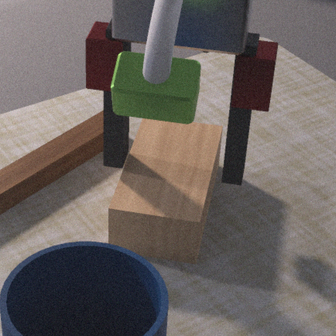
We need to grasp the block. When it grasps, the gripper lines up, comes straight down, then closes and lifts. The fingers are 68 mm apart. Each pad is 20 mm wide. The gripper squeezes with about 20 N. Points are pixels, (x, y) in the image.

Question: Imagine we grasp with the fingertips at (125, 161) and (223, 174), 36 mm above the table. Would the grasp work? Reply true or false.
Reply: false
